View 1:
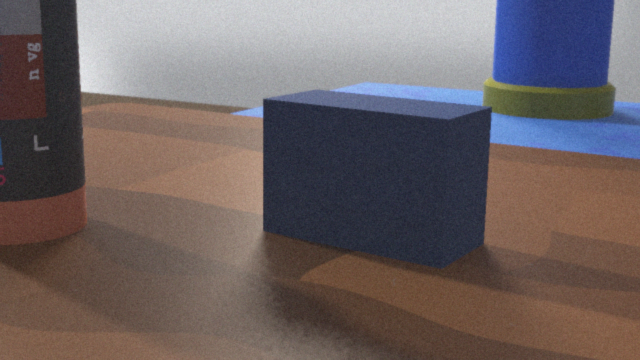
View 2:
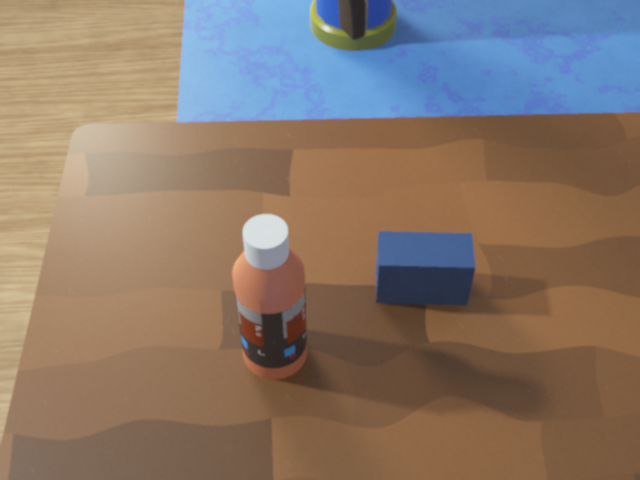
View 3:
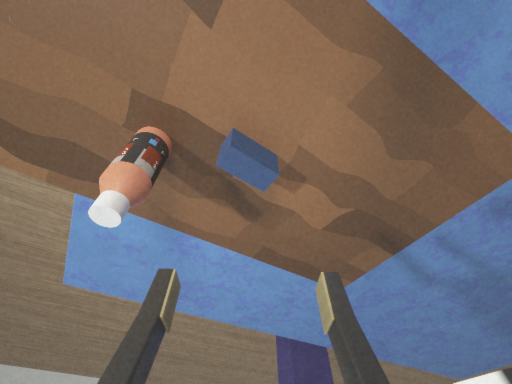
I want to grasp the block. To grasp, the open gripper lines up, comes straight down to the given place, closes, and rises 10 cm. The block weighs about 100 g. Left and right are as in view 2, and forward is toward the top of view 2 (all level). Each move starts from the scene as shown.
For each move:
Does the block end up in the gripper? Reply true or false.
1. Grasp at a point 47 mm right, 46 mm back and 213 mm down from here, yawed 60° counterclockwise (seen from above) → true
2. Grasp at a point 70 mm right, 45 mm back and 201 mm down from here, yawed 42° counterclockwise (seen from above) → false
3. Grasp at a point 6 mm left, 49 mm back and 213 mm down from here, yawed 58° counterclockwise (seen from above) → true
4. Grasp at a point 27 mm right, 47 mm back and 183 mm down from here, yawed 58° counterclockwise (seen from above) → true
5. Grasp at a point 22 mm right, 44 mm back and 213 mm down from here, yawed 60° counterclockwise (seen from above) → true
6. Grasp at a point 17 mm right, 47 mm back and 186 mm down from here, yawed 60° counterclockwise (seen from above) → true
